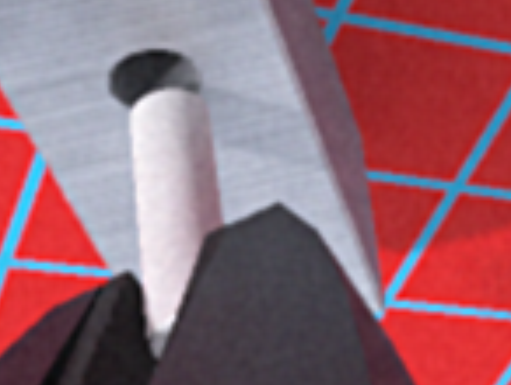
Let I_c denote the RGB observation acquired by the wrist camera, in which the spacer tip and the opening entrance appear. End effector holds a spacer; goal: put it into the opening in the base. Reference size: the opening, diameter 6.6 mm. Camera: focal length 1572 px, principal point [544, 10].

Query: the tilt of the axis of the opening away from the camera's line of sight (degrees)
47.0
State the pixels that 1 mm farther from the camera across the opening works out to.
8.6
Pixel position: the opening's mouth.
[155, 81]
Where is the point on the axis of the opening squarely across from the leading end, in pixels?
[155, 95]
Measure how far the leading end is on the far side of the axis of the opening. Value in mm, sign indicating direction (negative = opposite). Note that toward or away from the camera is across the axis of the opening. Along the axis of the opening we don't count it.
3
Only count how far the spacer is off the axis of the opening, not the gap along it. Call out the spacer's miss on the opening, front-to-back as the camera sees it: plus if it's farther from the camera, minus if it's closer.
+3 mm
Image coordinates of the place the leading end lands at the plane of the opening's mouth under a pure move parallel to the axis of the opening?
[170, 102]
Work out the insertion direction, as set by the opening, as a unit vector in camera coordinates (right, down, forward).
[-0.19, -0.70, 0.69]
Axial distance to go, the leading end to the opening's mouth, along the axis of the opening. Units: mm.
2 mm
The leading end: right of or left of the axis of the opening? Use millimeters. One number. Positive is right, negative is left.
1
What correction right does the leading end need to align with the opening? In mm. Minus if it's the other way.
-1
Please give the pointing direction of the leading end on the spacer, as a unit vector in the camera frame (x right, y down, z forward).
[-0.24, -0.67, 0.70]
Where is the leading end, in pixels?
[170, 116]
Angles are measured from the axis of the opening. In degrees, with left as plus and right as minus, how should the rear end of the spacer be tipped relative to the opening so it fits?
+2.8°
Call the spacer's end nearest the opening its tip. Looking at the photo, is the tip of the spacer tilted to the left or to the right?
To the left.
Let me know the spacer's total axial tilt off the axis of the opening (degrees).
3.5
